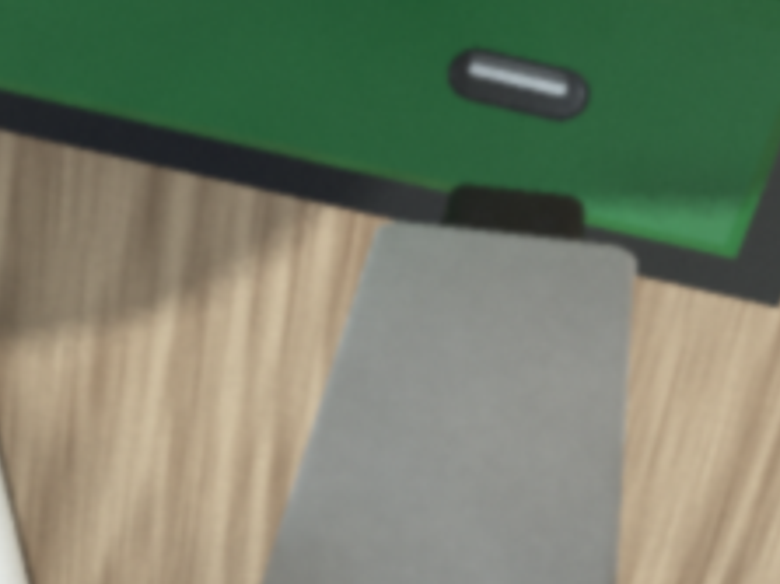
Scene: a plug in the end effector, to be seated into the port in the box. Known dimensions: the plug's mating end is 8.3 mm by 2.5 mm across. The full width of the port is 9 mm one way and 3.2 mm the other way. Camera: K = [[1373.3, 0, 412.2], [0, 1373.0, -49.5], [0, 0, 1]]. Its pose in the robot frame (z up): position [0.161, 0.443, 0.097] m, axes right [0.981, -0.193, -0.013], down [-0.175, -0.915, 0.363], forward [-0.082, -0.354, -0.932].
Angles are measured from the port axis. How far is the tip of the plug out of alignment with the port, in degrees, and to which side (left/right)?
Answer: 10.0 degrees, right

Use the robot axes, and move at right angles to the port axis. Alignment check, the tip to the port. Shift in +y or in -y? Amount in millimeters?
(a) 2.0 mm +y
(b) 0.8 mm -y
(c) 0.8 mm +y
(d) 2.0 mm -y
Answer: a

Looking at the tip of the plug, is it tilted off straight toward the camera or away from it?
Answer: Toward

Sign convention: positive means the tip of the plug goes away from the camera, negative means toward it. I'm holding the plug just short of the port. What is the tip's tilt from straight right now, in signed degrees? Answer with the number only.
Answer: -3.7

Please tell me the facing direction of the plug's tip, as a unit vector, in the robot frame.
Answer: [0.18, 0.05, -0.98]

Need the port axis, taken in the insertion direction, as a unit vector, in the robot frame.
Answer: [0.00, 0.00, -1.00]

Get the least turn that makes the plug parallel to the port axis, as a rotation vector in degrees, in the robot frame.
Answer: [-3, 10, 0]

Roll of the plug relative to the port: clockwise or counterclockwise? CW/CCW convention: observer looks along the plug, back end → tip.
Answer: counterclockwise

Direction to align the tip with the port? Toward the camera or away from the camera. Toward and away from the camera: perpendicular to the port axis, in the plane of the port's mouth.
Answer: toward

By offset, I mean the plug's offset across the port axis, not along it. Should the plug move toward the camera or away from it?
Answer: toward

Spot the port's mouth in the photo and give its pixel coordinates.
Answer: (518, 84)

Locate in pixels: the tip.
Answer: (516, 203)

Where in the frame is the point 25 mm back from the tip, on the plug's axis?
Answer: (454, 543)

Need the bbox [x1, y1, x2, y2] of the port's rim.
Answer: [453, 53, 584, 115]

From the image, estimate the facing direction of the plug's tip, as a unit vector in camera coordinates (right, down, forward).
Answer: [0.18, -0.44, 0.88]

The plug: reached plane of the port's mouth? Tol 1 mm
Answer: no

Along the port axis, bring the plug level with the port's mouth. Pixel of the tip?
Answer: (507, 113)
